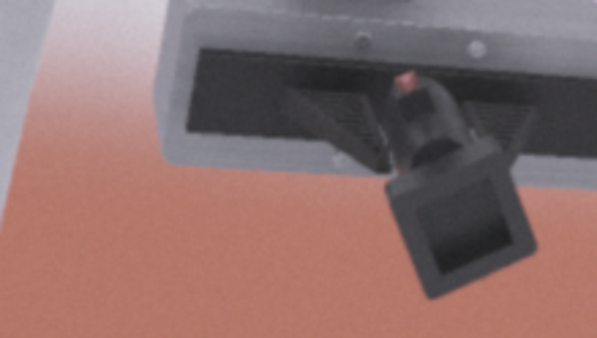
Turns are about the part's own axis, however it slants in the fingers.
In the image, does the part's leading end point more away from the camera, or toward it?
toward
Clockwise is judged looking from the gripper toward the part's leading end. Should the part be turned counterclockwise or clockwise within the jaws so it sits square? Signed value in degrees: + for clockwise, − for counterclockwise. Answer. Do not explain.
-30
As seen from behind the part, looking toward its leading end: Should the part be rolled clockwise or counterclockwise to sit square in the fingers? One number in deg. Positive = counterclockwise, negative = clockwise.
+30
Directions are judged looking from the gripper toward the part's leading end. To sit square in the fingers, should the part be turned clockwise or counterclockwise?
counterclockwise
